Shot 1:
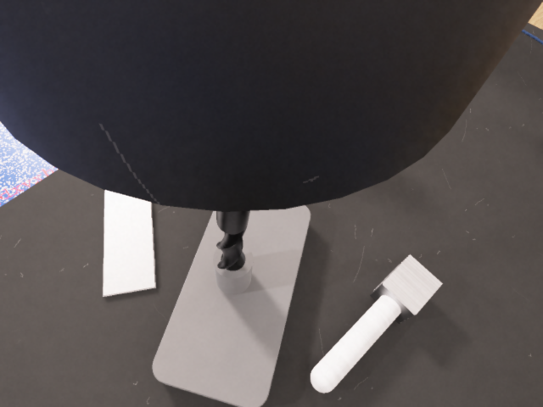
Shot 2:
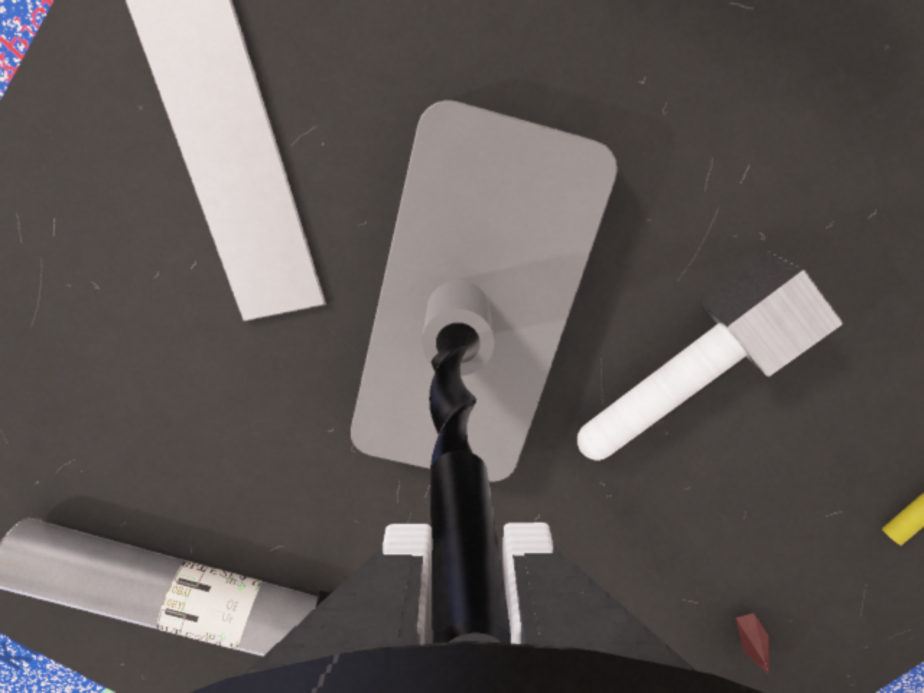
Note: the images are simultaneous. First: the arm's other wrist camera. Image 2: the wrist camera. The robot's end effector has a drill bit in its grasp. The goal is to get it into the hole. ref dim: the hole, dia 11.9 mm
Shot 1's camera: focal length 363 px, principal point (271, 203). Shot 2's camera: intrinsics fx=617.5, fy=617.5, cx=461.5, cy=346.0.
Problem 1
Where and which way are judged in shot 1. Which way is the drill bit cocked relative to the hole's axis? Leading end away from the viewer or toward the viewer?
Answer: Away

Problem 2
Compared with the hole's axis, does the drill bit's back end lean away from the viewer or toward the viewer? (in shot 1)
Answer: Toward

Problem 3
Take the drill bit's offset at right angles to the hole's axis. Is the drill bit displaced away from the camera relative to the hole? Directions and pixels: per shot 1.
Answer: No

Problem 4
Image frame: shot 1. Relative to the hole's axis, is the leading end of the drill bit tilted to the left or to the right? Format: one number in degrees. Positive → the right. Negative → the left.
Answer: -3

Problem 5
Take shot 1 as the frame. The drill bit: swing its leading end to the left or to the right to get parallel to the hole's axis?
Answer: Right
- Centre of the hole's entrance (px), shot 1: (233, 259)
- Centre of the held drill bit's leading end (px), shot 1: (228, 261)
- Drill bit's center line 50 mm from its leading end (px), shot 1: (232, 220)
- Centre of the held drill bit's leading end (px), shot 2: (449, 355)
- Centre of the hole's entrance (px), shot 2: (458, 343)
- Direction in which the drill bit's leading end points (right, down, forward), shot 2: [-0.05, -0.44, 0.90]
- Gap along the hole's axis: 2.6 mm
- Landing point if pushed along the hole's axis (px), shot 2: (449, 351)
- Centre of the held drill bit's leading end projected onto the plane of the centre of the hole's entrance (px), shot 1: (228, 263)

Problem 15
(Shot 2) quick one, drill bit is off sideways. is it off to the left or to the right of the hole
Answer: to the left

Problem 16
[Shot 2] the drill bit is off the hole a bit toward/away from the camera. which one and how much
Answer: away, 2.5 mm

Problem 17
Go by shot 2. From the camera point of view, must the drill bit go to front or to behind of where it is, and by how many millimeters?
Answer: To front, 2.5 mm
